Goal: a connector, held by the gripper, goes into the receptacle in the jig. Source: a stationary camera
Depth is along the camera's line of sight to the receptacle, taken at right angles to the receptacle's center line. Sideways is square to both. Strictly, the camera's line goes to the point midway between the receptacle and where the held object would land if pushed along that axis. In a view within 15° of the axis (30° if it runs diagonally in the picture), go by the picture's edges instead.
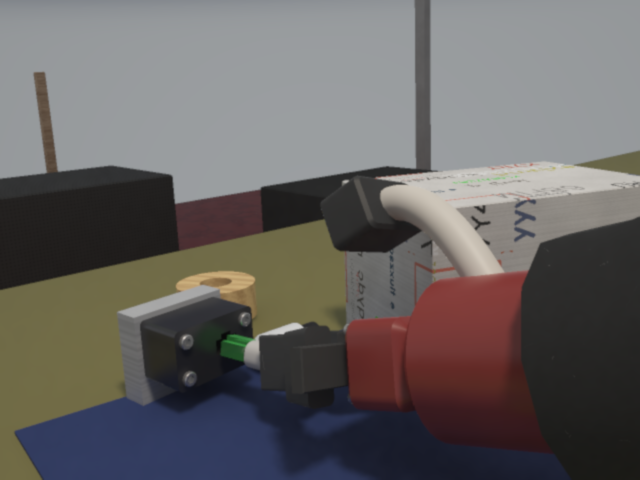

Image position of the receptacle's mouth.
(226, 344)
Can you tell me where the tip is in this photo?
(229, 346)
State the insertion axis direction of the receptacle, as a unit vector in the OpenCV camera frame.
[-0.76, -0.12, 0.64]
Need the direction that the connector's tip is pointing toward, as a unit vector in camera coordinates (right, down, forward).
[-0.81, -0.10, 0.57]
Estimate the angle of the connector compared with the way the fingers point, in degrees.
15°
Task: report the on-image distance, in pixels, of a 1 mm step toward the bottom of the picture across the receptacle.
2.2
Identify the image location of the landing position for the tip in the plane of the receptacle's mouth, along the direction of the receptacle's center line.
(227, 345)
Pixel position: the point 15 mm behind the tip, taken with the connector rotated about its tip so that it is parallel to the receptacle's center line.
(251, 354)
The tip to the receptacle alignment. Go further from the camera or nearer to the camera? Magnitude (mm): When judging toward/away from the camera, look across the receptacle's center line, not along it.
nearer, 0.8 mm
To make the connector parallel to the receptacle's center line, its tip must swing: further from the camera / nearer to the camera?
further
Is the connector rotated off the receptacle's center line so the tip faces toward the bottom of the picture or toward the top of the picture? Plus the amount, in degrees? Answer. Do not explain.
down, 3°
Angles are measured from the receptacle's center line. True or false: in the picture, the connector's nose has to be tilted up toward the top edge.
True
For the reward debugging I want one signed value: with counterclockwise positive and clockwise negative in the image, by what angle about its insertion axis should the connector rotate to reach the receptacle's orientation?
14°
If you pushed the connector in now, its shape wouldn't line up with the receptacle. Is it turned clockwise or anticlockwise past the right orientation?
It's turned clockwise past it.
